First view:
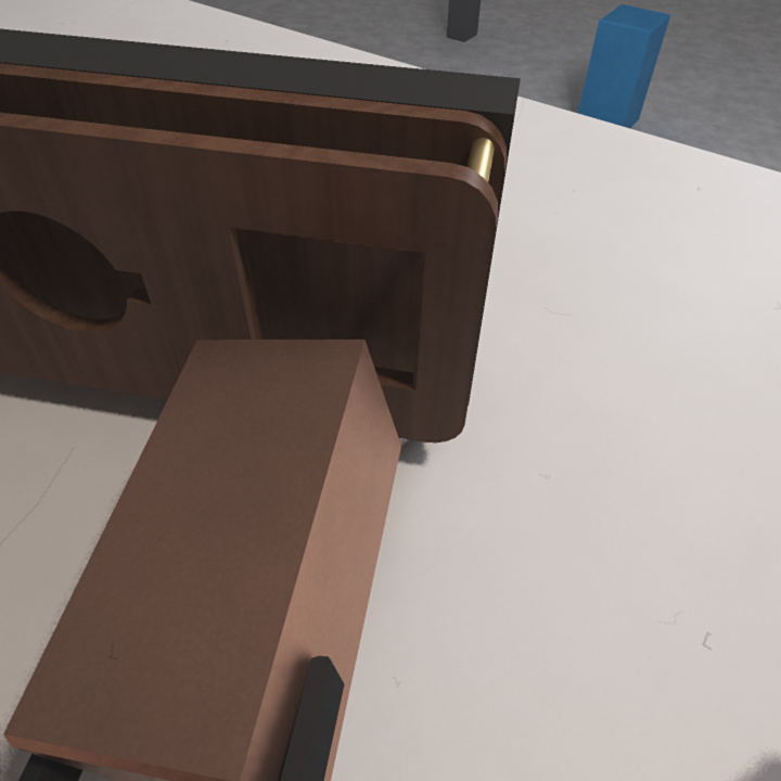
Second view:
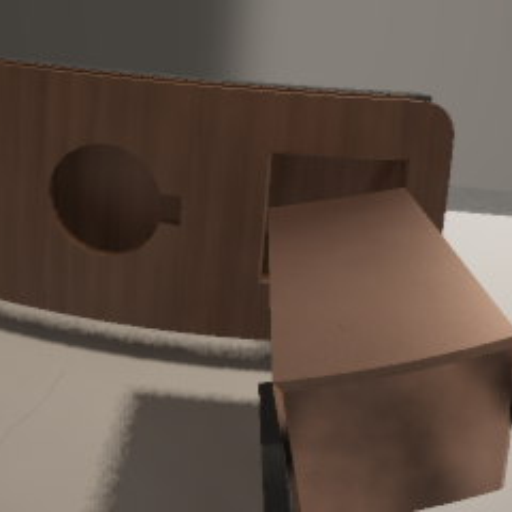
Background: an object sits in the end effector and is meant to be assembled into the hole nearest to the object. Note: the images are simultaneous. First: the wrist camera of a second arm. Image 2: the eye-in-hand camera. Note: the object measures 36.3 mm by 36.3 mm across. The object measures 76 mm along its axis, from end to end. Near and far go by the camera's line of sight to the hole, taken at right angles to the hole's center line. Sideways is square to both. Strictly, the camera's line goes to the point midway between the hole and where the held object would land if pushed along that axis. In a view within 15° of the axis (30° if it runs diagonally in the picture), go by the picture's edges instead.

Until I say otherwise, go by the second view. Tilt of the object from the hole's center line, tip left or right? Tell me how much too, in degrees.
right, 2 deg
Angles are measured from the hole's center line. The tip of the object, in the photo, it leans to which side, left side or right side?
right
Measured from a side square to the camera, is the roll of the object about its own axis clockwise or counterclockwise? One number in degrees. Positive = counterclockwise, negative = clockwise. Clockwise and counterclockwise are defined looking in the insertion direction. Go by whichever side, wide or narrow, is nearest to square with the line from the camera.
-10
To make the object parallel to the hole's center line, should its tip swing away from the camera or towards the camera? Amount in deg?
away, 5 deg
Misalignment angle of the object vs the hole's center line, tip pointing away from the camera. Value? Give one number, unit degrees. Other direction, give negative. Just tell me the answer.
-5
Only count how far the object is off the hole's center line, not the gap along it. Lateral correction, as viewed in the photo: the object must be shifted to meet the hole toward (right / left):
Right
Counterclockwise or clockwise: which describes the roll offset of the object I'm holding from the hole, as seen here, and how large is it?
Counterclockwise, 12°.
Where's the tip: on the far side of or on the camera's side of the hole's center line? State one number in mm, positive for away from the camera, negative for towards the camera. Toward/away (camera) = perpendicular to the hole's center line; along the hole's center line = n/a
3.2
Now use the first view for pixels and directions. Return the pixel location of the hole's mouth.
(330, 315)
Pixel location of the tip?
(306, 392)
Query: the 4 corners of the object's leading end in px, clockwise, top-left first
(206, 339), (361, 339), (396, 438), (264, 433)
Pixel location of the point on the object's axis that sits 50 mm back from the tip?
(231, 616)
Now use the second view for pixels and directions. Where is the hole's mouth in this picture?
(333, 223)
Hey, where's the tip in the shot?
(342, 257)
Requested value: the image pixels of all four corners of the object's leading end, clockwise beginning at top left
(272, 209), (399, 190), (406, 298), (287, 317)
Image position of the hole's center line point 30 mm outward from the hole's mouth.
(347, 256)
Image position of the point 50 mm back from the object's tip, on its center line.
(376, 362)
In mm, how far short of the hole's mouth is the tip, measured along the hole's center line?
21.6 mm
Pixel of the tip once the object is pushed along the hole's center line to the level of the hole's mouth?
(333, 233)
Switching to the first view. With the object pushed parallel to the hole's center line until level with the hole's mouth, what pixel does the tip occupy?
(331, 326)
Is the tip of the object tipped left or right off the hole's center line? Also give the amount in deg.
left, 2 deg
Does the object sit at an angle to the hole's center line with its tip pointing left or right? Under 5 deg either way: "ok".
ok
